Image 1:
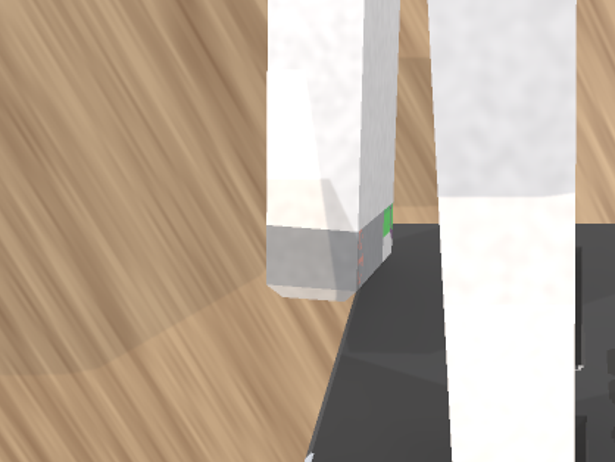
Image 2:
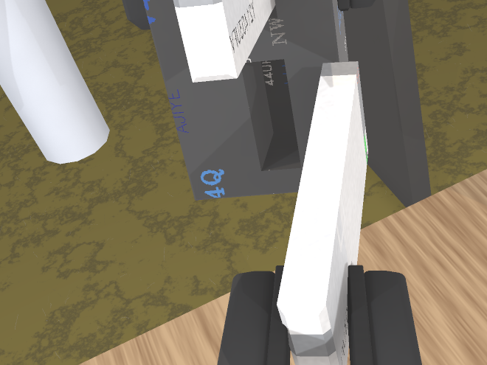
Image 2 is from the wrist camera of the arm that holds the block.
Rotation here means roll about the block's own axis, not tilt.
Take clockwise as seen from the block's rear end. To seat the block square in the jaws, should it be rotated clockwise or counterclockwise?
Clockwise
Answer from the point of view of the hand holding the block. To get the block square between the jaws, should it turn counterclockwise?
No
